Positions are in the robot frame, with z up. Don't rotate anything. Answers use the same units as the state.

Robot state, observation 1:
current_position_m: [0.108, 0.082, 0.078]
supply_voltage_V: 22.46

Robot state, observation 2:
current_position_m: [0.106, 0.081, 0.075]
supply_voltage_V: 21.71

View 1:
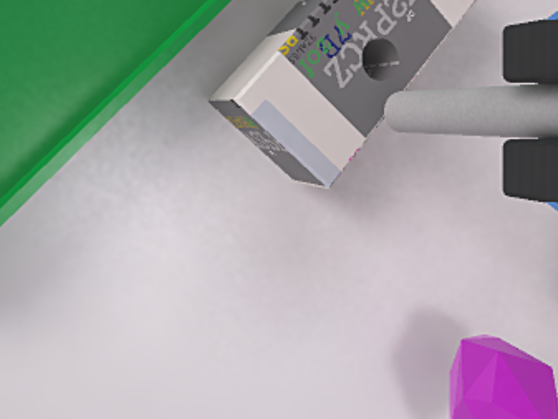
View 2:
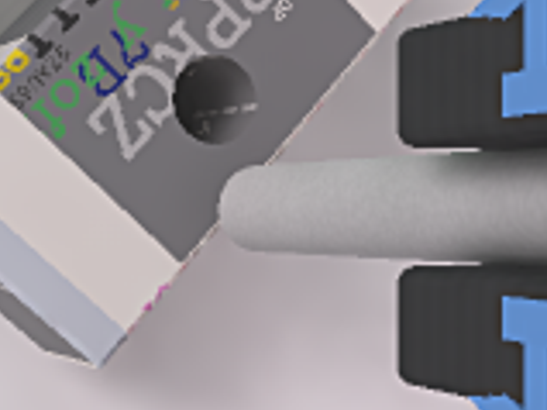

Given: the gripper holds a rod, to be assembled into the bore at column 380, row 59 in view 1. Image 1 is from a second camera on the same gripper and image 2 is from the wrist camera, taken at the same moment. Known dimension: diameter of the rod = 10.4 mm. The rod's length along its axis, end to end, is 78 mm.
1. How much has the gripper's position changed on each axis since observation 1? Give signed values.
[-0.002, -0.001, -0.003]
